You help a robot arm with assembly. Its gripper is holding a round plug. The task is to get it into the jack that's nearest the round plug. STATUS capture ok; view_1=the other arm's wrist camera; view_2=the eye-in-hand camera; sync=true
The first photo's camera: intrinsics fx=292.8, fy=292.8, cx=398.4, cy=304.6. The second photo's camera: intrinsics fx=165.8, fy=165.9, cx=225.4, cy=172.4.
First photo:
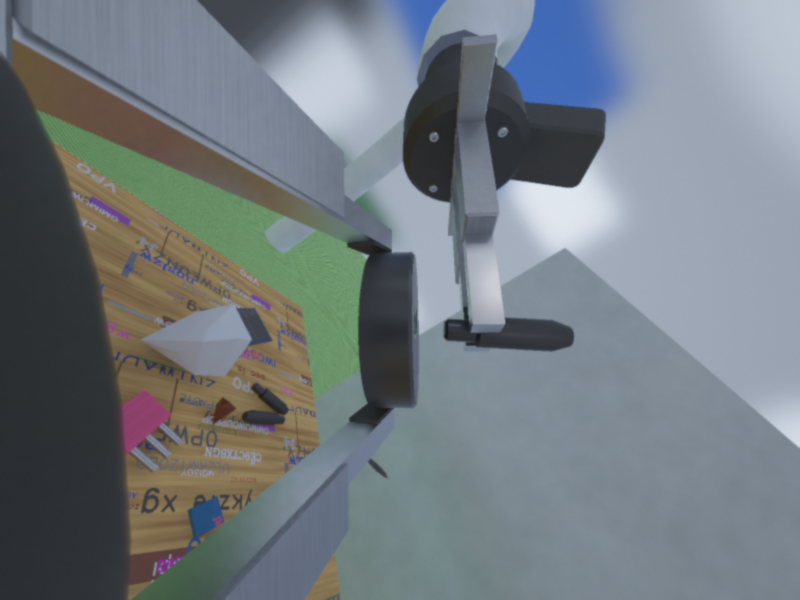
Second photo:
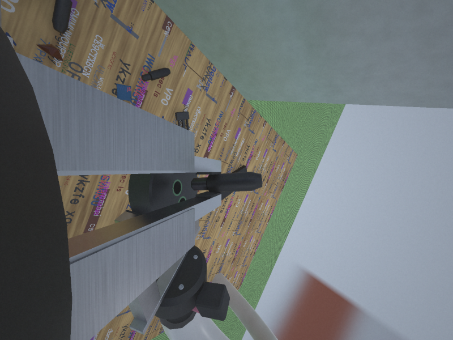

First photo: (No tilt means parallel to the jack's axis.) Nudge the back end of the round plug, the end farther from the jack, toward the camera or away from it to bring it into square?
Toward the camera
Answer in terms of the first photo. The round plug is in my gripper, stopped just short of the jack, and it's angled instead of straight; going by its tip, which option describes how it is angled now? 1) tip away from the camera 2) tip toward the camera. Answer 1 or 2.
2
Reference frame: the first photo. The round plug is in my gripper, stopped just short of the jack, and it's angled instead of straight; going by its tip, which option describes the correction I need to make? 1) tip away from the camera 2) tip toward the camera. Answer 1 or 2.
1
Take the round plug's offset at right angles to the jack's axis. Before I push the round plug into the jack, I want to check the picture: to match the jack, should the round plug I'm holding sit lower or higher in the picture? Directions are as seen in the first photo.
higher
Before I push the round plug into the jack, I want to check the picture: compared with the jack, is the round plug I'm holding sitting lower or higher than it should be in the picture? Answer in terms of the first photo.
lower
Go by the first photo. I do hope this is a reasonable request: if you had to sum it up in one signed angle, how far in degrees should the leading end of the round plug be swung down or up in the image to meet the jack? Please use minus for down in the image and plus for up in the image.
-3.6°
